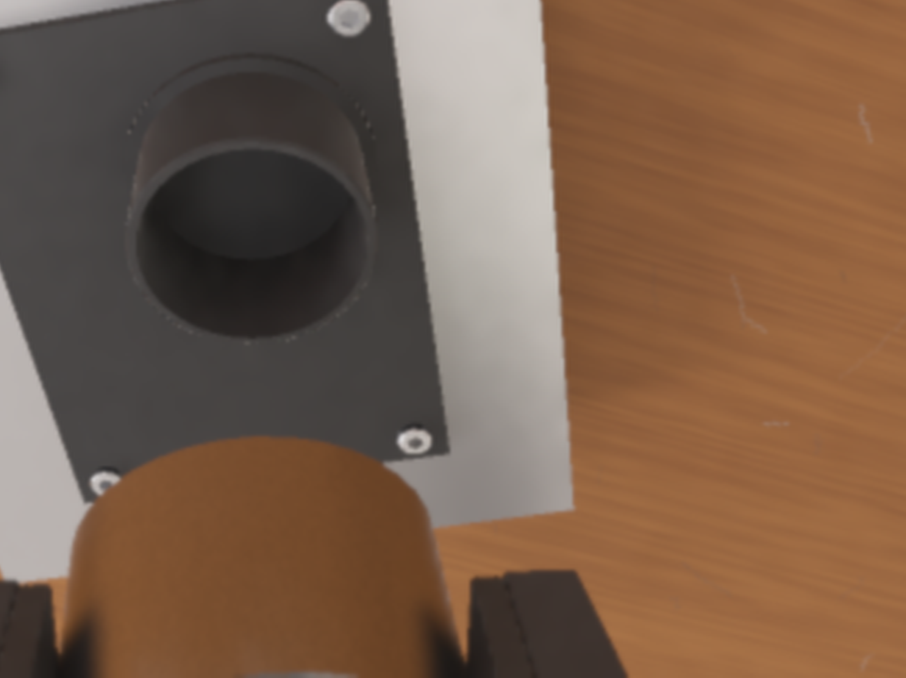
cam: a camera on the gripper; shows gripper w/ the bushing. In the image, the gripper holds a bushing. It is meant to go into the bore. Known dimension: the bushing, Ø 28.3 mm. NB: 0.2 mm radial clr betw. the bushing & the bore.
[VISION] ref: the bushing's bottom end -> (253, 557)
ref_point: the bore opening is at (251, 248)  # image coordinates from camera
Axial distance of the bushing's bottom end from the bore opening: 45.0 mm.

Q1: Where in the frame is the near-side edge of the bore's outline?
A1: (250, 149)
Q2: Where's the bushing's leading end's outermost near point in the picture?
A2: (252, 437)
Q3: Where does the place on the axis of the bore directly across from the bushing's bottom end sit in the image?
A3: (257, 602)
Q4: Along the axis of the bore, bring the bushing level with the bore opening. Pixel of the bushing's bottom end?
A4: (249, 212)
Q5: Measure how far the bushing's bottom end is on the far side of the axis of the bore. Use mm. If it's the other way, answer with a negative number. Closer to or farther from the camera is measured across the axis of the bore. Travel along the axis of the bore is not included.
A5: -5.3
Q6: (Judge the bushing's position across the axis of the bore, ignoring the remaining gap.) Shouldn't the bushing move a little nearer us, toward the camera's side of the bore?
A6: No
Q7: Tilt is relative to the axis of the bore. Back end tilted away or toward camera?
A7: away
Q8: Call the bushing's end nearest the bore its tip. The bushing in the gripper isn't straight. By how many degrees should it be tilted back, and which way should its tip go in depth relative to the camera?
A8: 5°, tip away from the camera
